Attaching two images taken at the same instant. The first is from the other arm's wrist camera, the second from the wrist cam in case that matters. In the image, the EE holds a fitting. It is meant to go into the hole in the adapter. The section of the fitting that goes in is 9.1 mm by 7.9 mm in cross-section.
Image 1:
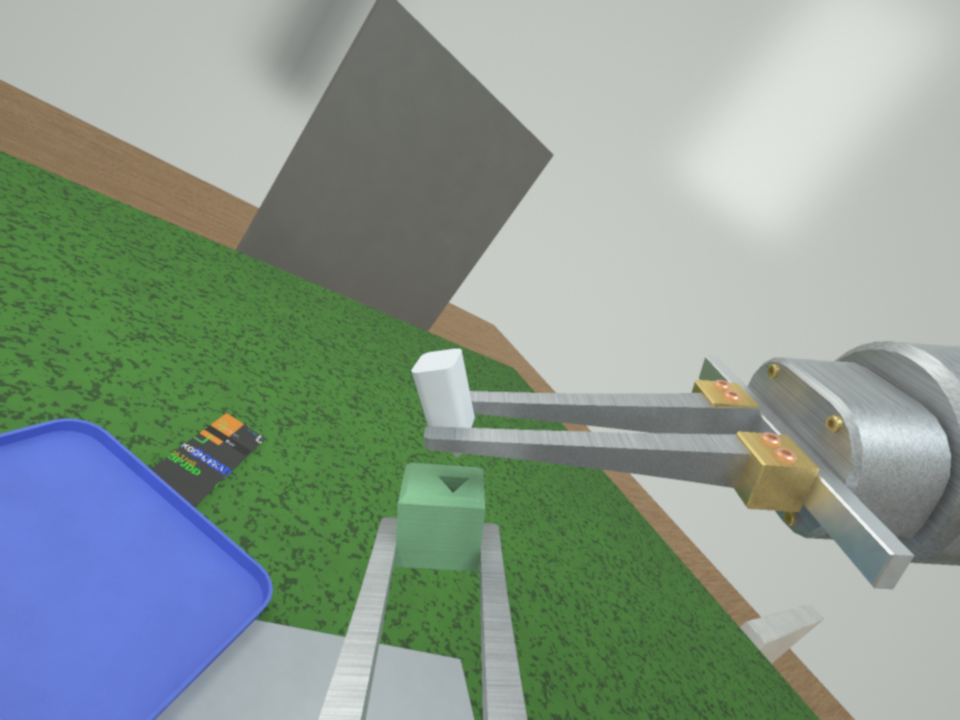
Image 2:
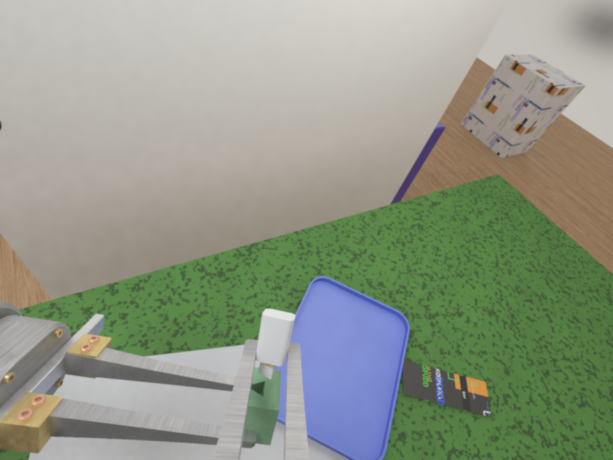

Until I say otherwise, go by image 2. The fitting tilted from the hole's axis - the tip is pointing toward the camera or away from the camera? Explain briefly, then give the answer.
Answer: If it were straight, the fitting would be seen about 47° from end-on
It's seen about 64° from end-on
Its tail end leans 64 - 47 = 17° away from the camera, so its tip points toward the camera
Answer: toward
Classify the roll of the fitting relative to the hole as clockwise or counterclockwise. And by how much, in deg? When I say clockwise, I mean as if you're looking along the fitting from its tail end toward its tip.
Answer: clockwise, 10°
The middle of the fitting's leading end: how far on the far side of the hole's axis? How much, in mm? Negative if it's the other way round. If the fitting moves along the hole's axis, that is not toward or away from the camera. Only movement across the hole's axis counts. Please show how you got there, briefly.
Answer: Image 2: tip at (267, 374), hole at (258, 387)
Image 1: tip at (459, 449), hole at (453, 482)
Let g be the gap along the axis, d the offset away from image 2's camera, and s the offset to the right in image 2
s ≈ 3.4 mm
In image 2 it looks 7.0 mm out along the axis: 0.71 g + 0.7 d - 0.01 s = 7.0
In image 1 it looks 1.0 mm across the axis (right is positive): -1.0 d + 0.06 s = 1.0
Solving: g = 10.7 mm, d = -0.8 mm
Answer: -0.8
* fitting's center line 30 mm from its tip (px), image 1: (439, 368)
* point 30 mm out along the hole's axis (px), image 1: (460, 401)
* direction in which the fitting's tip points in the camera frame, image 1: [0.20, 0.92, 0.35]
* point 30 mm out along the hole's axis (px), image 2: (268, 342)
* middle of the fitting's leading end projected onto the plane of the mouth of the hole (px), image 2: (264, 390)
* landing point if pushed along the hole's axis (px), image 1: (456, 476)
